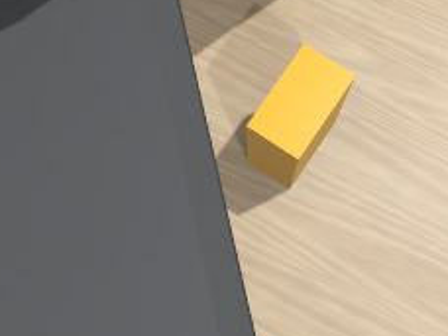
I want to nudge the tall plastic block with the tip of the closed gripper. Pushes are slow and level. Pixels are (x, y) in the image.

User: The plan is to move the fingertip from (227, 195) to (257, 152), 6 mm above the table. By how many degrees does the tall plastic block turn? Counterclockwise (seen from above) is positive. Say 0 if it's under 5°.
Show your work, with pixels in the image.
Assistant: In the image, it goes mostly up.
The center of mass is at (296, 123). Projected to the push's height, it's at (292, 139).
The push's line passes left of the center of mass.
Pushing up, left of the center of mass, turns it clockwise.
Answer: -33
